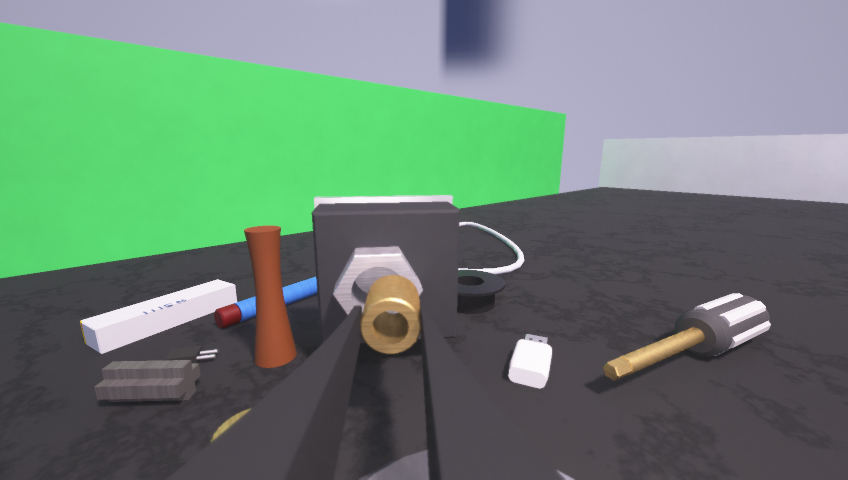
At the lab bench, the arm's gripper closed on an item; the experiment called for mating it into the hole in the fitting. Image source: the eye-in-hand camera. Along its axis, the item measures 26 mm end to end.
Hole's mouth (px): [378, 292]
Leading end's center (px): [393, 299]
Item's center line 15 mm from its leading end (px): [391, 314]
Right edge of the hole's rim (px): [405, 289]
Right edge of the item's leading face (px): [419, 296]
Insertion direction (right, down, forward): [-0.15, -0.23, 0.96]
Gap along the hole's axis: 9.0 mm
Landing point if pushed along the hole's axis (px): [392, 291]
